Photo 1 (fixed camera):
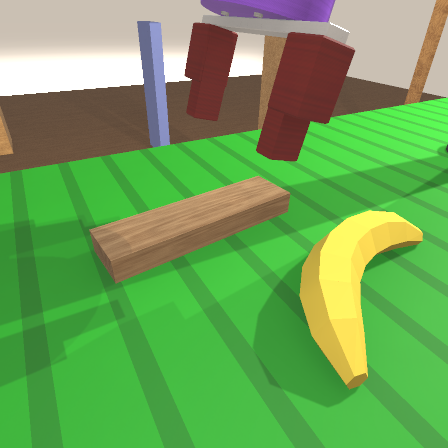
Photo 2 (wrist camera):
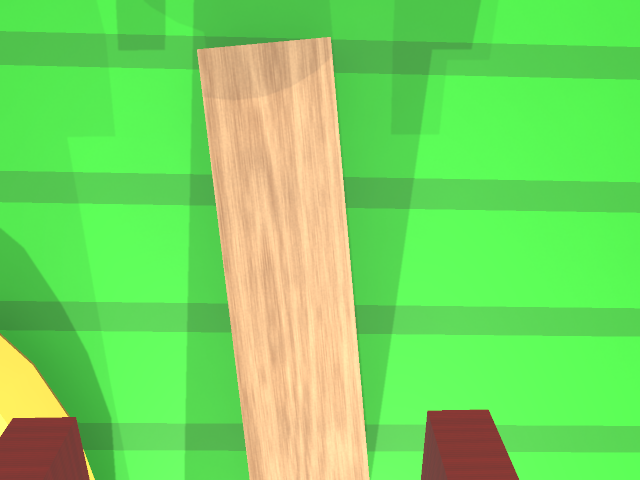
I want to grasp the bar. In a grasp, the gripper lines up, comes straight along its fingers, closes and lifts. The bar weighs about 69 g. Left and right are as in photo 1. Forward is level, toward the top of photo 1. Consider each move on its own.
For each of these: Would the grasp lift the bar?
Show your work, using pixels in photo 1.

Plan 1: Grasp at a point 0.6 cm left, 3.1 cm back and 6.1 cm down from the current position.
Open fingertips: (197, 209) and (255, 265)
Their height above the table: 1.3 cm
Way in: a finger hits the bar at (201, 193).
Answer: No.

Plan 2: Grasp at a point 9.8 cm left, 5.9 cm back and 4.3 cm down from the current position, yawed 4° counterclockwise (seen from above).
Open fingertips: (55, 207) and (90, 270)
Their height above the table: 3.1 cm
Way in: clear.
Between the pads: nothing. They close 3.9 cm to the side of it.
Answer: No.

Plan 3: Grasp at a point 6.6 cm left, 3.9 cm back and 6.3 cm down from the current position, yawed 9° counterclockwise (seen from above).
Open fingertips: (110, 217) and (165, 270)
Their height above the table: 1.2 cm
Way in: clear.
The fingers overlap it by 1.0 cm from their tips.
Width at the pads: 4.1 cm
Once gripped, the pads press on it head-on.
Weight: about 69 g
Center of mass: (200, 219)
The pads can hold that.
Answer: Yes.

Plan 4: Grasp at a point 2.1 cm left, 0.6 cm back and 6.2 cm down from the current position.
Open fingertips: (181, 194) and (230, 242)
Their height above the table: 1.3 cm
Way in: clear.
The fingers overlap it by 0.9 cm from their tips.
Width at the pads: 4.1 cm
Once gripped, the pads press on it about 5° from head-on.
Weight: about 69 g
Center of mass: (200, 219)
The pads can hold that.
Answer: Yes.

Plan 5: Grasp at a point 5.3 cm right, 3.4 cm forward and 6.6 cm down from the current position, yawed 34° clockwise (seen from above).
Open fingertips: (296, 221) and (285, 178)
Their height above the table: 0.8 cm
Way in: clear.
The fingers overlap it by 0.9 cm from their tips.
They meet a corner or a slope.
That's too steep for friction to hold.
Answer: No.

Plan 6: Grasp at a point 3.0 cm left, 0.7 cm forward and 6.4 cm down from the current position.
Open fingertips: (172, 189) and (217, 233)
Their height above the table: 1.0 cm
Way in: clear.
The fingers overlap it by 1.1 cm from their tips.
Width at the pads: 4.0 cm
Once gripped, the pads press on it head-on.
Weight: about 69 g
Center of mass: (200, 219)
The pads can hold that.
Answer: Yes.
